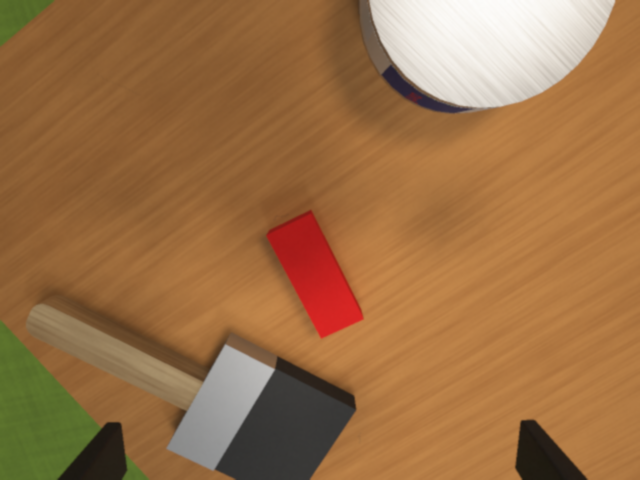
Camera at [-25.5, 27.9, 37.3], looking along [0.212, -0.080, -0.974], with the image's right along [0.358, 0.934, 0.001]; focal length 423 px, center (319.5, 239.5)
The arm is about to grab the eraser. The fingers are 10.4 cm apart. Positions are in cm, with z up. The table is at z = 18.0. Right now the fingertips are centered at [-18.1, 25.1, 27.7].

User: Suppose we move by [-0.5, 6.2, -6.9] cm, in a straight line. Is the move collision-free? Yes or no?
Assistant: Yes

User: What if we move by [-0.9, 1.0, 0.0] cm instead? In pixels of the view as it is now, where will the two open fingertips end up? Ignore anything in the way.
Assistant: [144, 406] and [547, 404]

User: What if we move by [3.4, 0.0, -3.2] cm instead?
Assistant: [208, 461] and [501, 459]

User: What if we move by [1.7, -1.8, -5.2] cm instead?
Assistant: [160, 403] and [424, 402]

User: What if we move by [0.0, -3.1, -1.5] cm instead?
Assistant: [56, 444] and [397, 442]

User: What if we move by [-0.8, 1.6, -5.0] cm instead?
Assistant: [213, 321] and [493, 319]
